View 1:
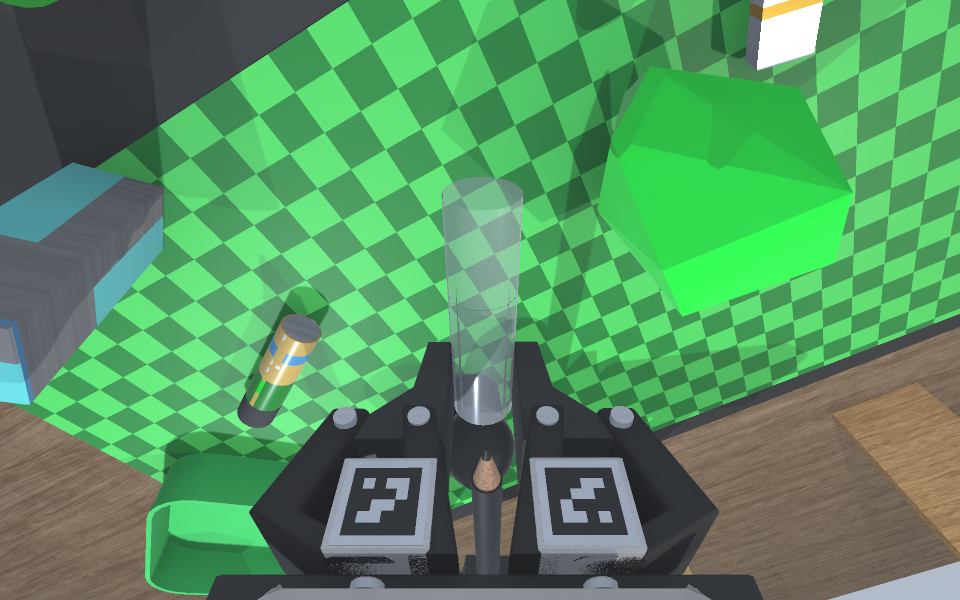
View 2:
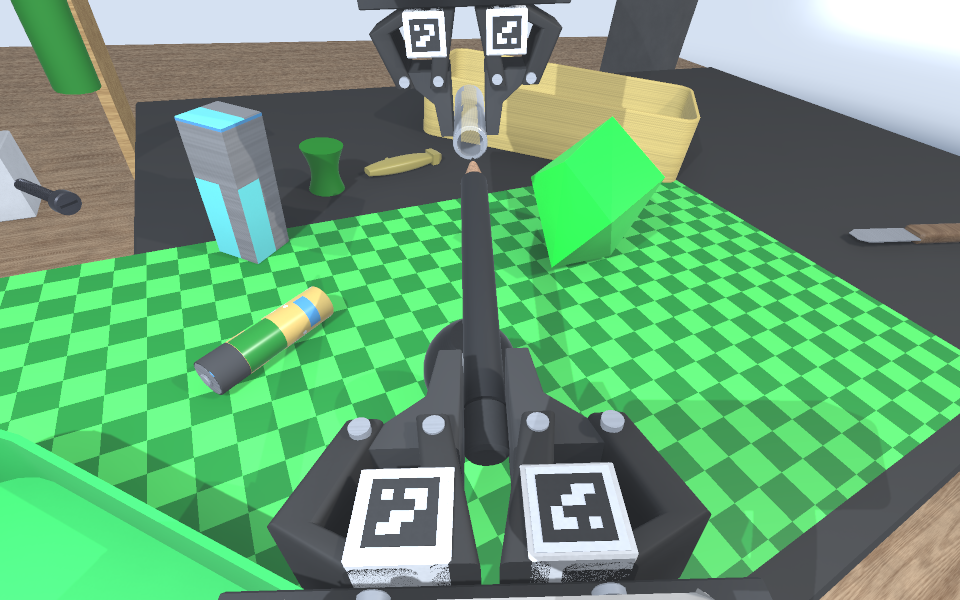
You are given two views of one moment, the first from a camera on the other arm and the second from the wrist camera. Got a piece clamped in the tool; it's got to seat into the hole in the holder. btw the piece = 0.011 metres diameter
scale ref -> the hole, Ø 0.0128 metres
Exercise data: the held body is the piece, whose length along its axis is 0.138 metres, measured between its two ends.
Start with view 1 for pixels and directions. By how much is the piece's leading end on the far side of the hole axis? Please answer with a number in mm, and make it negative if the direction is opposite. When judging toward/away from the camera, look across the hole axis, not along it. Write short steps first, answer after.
View 1: leading end at (486, 449), hole at (483, 402)
View 2: leading end at (472, 158), hole at (470, 143)
Let g be the gap along the axis, d the offset away from view 1's camera, and s the offset to the right in view 1
s ≈ 1.0 mm
In view 1 it looks 14.3 mm out along the axis: 0.65 g - 0.76 d = 14.3
In view 2 it looks 6.5 mm out along the axis: 0.38 g + 0.93 d - 0.02 s = 6.5
Solving: g = 20.4 mm, d = -1.3 mm
=> -1.3
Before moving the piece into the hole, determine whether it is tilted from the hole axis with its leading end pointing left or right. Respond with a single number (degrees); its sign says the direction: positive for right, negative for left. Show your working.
Leading end at (486, 449)
50 mm back along its center line: (487, 514)
If it were straight, that would be at (486, 528)
The difference has a component of 1.1 px right
At about 2.61 px/mm, that's 1.1 / 2.61 = 0.4 mm
Its back end leans asin(0.4 / 50) = 0° that way
=> 0
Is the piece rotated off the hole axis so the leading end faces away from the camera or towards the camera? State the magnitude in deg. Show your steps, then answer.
Leading end at (486, 449)
50 mm back along its center line: (487, 514)
If it were straight, that would be at (486, 528)
The difference has a component of 13.5 px away from the camera
At about 2.58 px/mm, that's 13.5 / 2.58 = 5.2 mm
Its back end leans asin(5.2 / 50) = 6° that way, so its leading end points towards the camera
=> 6 degrees towards
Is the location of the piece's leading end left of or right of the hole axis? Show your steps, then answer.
Leading end at (486, 449), hole at (483, 402)
Gap along the axis ≈ 20.5 mm
Pushed straight in, it lands at (486, 406)
Its miss has a component of 3.3 px right
Scale that way ≈ 3.47 px/mm
Offset = 3.3 / 3.47 = 1.0 mm
=> Right
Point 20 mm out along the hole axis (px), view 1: (483, 444)
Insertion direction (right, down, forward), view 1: [-0.01, -0.80, -0.60]
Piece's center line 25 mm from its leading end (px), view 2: (474, 190)
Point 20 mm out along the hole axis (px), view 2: (470, 161)
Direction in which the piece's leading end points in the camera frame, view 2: [-0.04, -0.73, 0.68]
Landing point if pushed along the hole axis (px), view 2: (472, 140)
